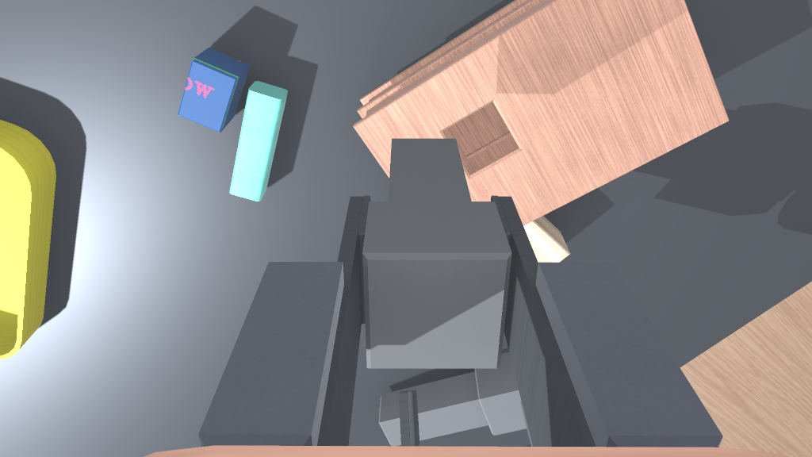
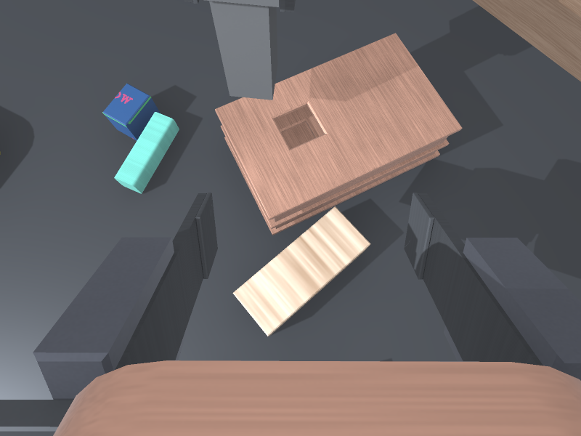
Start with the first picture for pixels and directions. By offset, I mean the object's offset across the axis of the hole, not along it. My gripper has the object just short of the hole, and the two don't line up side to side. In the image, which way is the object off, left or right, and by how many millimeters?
Left, 21.8 mm
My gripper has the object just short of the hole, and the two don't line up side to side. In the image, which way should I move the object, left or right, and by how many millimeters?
Right, 21.8 mm
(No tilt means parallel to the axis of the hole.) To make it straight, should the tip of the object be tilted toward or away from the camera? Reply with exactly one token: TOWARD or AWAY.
TOWARD
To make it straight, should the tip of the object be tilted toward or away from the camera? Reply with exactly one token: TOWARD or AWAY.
TOWARD
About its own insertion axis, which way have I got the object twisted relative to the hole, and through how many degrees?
Clockwise, through 32 degrees.
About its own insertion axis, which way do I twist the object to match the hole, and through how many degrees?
Counterclockwise, through 32 degrees.
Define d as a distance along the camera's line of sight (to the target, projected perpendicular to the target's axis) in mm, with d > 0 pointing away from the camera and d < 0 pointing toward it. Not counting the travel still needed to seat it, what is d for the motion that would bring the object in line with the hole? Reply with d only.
7.3
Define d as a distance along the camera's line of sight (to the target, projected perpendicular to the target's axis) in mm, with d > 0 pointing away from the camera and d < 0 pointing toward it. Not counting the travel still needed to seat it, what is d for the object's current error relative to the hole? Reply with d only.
-7.3
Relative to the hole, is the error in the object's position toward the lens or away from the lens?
Toward the lens
